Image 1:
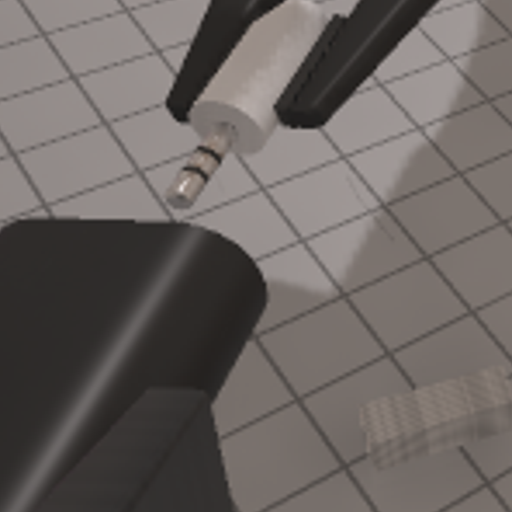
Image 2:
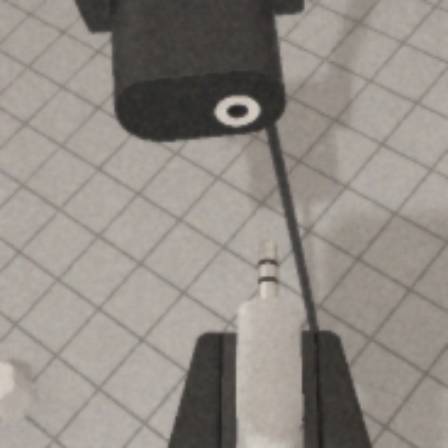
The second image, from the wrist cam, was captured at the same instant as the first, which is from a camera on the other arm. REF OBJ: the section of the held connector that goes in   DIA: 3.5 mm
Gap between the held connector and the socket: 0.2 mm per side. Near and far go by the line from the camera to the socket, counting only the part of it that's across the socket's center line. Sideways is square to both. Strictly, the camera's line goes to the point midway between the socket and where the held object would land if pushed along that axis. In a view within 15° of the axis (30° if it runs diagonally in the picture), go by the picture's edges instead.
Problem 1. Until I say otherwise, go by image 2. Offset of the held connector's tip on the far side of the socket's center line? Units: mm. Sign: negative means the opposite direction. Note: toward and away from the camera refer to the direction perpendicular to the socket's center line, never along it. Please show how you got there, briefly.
Image 2: tip at x=267, y=244, socket at x=237, y=111
Image 1: tip at x=175, y=203, socket at x=84, y=283
Let g be the gap along the axis, d the offset away from image 2's camera, and s the offset to the right in image 2
s ≈ 2.6 mm
In image 2 it looks 22.1 mm out along the axis: 0.77 g + 0.63 d - 0.01 s = 22.1
In image 1 it looks 13.5 mm out along the axis: 0.81 g - 0.44 d - 0.39 s = 13.5
Solving: g = 22.2 mm, d = 7.9 mm
So: +7.9
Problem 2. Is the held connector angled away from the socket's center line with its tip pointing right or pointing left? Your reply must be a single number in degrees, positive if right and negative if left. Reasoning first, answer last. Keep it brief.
Tip at x=267, y=244
30 mm back along its center line: x=269, y=402
If it were straight, that would be at x=286, y=409
The difference has a component of 16.4 px left
At about 6.41 px/mm, that's 16.4 / 6.41 = 2.6 mm
Its back end leans asin(2.6 / 30) = 5° that way, so its tip points right
So: +5
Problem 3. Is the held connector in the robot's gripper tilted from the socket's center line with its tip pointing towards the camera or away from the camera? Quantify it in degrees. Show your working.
Tip at x=267, y=244
30 mm back along its center line: x=269, y=402
If it were straight, that would be at x=286, y=409
The difference has a component of 6.8 px towards the camera
At about 2.14 px/mm, that's 6.8 / 2.14 = 3.2 mm
Its back end leans asin(3.2 / 30) = 6° that way, so its tip points away from the camera
So: 6 degrees away
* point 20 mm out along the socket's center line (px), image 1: x=167, y=168
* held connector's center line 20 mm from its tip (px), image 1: x=247, y=99
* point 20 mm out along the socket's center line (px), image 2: x=248, y=210
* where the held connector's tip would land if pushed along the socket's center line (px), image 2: x=255, y=137
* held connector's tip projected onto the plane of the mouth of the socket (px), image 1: x=87, y=330
